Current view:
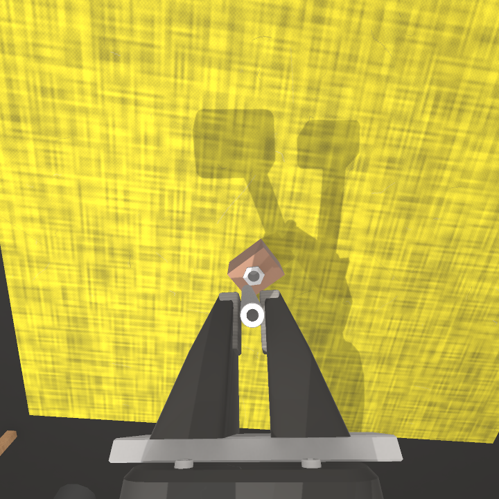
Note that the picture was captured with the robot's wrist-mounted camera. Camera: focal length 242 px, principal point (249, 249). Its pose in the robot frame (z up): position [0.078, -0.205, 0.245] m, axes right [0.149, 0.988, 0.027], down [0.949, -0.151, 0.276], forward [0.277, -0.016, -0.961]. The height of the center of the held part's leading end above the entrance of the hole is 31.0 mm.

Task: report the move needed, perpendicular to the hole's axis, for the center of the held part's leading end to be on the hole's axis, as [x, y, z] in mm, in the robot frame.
[1.9, 6.3, 0.0]
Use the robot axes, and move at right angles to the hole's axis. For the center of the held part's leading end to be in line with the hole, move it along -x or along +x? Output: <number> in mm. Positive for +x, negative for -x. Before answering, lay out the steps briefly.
Move right ≈ 6.4 mm, along [0.08, 1.00, 0.00]
Move to the far side ≈ 1.4 mm, along [1.00, -0.08, 0.00]
x: 6.4 × 0.08 + 1.4 × 1.0 = 1.9 mm
Answer: 1.9
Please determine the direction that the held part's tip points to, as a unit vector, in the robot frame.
[0.35, -0.05, -0.93]
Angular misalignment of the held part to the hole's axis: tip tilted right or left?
Left
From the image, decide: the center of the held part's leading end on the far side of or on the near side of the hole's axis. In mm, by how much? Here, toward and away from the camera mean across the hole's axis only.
Near side, 1.4 mm
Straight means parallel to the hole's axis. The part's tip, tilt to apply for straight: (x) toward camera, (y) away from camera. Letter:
x
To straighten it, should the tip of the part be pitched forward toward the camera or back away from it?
The tip should be pitched forward toward the camera.
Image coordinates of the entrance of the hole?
(253, 276)
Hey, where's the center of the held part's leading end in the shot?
(247, 290)
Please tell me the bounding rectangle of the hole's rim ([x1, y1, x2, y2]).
[247, 270, 259, 281]
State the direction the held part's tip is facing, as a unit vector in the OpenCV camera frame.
[-0.03, 0.09, 1.00]
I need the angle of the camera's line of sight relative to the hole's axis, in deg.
22°
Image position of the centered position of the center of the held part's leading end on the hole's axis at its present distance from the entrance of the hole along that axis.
(255, 291)
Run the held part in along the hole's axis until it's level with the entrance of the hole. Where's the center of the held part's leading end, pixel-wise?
(246, 275)
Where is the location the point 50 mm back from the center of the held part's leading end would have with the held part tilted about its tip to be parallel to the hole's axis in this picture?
(248, 327)
